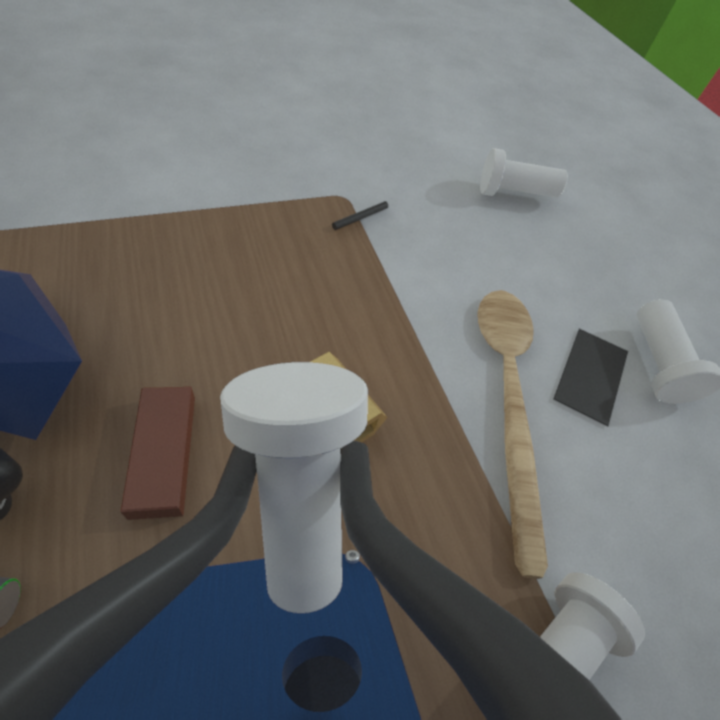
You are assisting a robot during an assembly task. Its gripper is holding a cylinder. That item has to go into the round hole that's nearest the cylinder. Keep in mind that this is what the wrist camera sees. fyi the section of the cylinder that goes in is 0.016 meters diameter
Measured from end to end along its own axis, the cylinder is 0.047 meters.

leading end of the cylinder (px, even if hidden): (305, 584)
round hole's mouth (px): (322, 670)
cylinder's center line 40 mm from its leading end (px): (296, 420)
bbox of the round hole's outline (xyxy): [282, 635, 361, 712]
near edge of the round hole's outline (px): (324, 711)
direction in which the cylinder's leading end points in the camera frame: [0.00, 0.93, 0.37]
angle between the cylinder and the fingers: 89 deg
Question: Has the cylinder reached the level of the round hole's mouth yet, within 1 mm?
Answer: no
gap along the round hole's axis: 25.6 mm
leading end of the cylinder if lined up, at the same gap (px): (319, 587)
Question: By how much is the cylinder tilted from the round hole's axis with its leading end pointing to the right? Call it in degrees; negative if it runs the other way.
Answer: 0
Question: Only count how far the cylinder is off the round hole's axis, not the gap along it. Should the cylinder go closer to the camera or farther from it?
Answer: Closer
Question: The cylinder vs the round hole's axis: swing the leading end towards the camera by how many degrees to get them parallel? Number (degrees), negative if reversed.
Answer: 1
